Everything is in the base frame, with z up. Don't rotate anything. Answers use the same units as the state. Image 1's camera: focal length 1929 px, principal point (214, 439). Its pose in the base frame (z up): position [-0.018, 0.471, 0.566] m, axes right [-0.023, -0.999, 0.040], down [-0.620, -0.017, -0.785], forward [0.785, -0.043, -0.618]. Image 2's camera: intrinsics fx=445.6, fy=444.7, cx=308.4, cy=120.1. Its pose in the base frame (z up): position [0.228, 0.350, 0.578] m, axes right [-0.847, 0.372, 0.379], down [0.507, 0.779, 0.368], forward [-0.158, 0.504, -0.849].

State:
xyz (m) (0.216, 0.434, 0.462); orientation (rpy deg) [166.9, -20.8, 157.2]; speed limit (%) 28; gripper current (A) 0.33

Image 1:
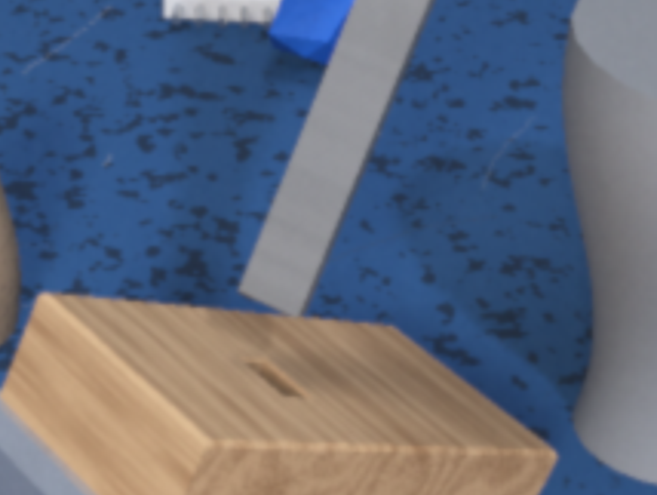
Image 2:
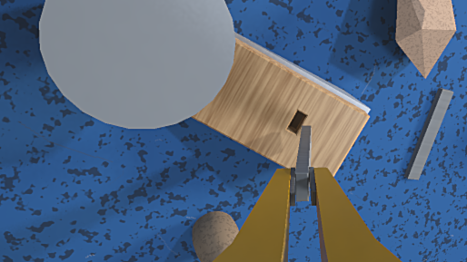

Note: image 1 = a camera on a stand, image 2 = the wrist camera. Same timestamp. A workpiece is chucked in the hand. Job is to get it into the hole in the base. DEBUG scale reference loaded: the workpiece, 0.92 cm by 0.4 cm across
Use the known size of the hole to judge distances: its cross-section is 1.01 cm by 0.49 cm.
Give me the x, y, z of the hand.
(0.216, 0.434, 0.462)
